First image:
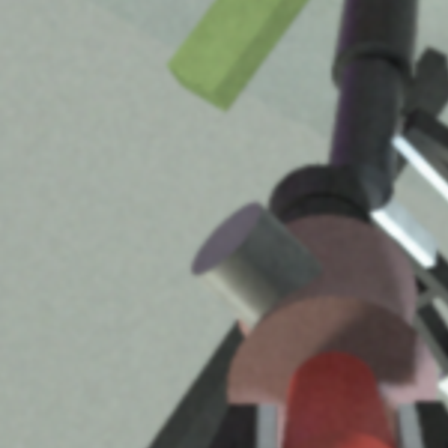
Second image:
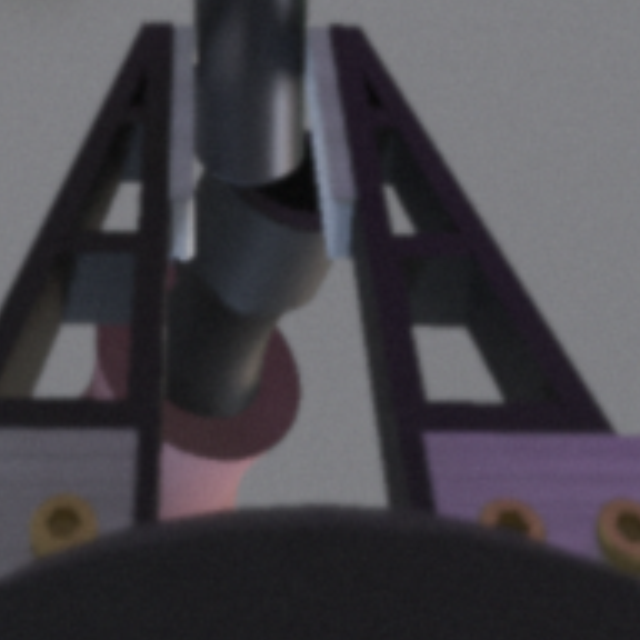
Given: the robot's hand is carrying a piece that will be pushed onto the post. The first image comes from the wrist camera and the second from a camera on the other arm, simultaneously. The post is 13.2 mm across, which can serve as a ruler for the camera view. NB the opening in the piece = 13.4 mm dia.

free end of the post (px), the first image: [357, 196]
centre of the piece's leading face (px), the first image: [318, 210]
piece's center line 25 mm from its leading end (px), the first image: [323, 275]
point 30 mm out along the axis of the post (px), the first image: [342, 321]
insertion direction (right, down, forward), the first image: [0.12, -0.62, 0.77]
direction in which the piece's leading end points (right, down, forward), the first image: [-0.03, -0.34, 0.94]
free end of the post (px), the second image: [247, 162]
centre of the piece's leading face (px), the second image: [289, 169]
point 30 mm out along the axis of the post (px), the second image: [243, 381]
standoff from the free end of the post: 4 mm
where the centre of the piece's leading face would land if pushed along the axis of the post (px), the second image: [289, 142]
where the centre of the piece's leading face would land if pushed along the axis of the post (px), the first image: [320, 196]

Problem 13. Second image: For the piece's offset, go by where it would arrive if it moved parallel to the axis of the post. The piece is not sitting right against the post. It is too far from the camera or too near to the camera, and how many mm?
Too far from the camera, by 5 mm.

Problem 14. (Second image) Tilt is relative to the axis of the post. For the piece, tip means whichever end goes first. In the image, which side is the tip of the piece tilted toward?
Right

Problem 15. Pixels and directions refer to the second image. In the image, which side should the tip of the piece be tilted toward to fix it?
Left

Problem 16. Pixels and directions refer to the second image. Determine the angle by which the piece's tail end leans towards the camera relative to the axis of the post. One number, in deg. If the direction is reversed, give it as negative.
-7
